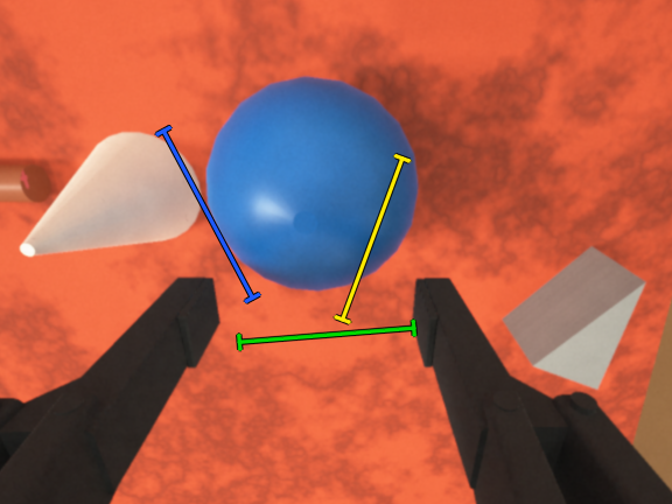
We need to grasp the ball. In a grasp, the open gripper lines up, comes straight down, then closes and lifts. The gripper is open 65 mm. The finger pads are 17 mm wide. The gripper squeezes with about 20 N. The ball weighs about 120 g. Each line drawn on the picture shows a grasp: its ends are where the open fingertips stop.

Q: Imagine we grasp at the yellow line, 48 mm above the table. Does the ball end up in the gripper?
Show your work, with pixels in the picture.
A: Open fingertips: (342, 319) and (402, 158)
Way in: a finger hits the ball at (381, 157).
Answer: No.
